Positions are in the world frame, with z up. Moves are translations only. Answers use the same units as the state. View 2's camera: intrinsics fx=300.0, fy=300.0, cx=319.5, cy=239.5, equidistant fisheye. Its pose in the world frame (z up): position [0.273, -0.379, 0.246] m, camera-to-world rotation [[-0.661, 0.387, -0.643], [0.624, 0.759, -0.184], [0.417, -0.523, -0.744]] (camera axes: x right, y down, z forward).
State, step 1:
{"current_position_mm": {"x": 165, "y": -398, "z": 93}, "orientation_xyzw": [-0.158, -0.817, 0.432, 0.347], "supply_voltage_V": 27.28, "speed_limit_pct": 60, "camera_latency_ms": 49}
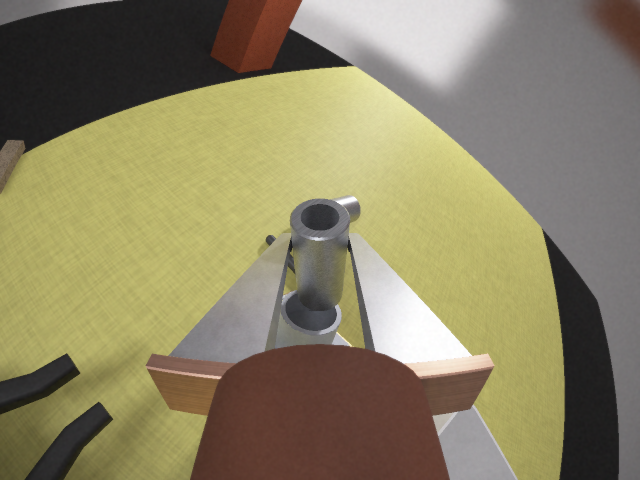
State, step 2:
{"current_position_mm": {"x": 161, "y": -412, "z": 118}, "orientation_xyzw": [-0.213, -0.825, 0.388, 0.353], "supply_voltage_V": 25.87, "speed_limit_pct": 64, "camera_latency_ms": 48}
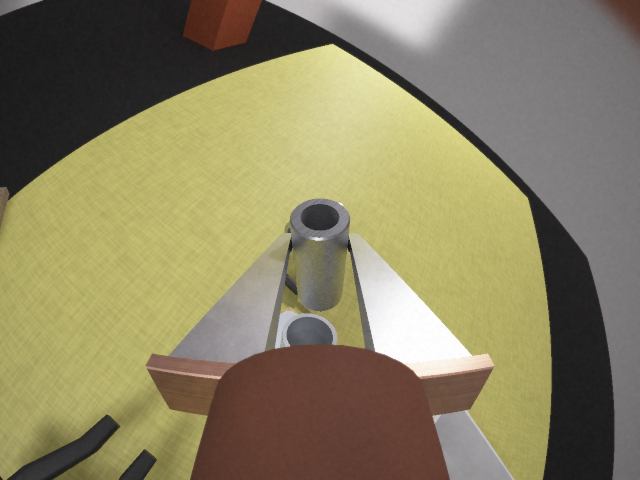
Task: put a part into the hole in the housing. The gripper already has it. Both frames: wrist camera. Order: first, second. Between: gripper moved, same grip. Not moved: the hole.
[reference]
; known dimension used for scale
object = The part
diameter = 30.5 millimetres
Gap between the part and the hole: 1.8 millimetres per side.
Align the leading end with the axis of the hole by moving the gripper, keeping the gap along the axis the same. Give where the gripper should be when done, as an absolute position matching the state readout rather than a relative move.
{"x": 173, "y": -404, "z": 121}

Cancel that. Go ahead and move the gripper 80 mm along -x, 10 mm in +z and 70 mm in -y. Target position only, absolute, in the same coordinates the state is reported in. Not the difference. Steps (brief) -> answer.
Now at {"x": 161, "y": -412, "z": 118}
Move by {"x": -80, "y": -70, "z": 10}
x: 161 - 80 = 81
y: -412 - 70 = -482
z: 118 + 10 = 128
So: {"x": 81, "y": -482, "z": 128}

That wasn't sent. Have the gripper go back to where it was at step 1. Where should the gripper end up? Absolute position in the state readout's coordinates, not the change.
{"x": 165, "y": -398, "z": 93}

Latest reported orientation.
[-0.213, -0.825, 0.388, 0.353]
